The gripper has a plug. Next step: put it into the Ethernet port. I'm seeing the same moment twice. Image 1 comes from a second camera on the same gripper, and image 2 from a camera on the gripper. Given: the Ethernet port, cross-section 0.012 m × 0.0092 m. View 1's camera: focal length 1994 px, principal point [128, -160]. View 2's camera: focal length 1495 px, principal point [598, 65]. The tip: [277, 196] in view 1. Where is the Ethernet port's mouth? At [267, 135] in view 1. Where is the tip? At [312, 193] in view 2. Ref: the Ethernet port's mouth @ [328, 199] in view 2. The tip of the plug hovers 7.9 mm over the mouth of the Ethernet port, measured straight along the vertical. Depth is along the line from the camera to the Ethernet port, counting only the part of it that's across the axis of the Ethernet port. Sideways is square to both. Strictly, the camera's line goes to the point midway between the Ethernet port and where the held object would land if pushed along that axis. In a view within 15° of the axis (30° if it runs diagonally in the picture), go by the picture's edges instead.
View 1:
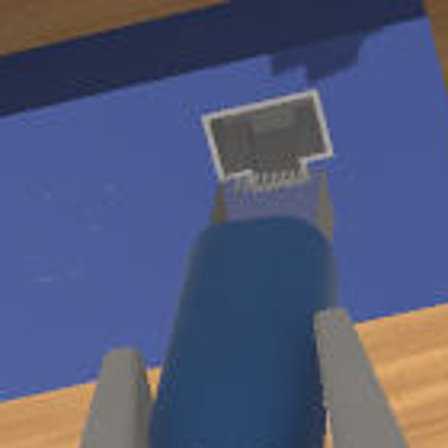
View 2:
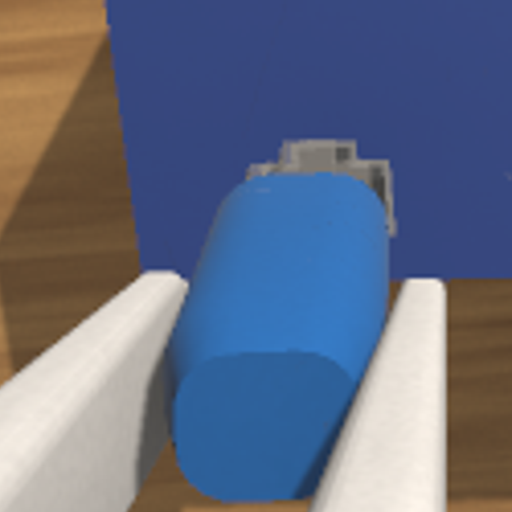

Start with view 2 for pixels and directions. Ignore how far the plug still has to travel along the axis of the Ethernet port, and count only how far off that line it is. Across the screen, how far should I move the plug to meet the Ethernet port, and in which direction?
1.8 mm to the right
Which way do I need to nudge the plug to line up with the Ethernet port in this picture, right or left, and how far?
Right, 1.8 mm
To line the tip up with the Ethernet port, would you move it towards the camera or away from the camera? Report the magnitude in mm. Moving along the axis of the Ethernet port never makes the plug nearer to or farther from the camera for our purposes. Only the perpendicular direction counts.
Away, 3.4 mm
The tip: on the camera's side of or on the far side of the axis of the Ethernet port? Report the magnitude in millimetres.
Camera's side, 3.4 mm
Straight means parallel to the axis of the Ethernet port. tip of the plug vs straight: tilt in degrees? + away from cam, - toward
+7.4°
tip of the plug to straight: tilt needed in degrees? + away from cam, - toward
-7.4°
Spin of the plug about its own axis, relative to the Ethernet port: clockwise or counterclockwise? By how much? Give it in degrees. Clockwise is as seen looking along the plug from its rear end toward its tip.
Clockwise, 2.9°
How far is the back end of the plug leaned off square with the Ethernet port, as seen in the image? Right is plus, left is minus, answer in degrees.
5.1°
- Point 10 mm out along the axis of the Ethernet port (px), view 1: [270, 172]
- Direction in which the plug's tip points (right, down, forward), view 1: [0.16, -0.35, 0.92]
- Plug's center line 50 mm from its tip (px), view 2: [269, 418]
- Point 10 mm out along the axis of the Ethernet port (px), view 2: [309, 237]
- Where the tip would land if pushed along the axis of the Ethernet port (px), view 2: [326, 164]
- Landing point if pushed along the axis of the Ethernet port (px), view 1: [274, 166]
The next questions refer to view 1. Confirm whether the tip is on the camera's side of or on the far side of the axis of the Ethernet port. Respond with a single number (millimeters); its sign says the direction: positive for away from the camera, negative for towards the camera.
3.8
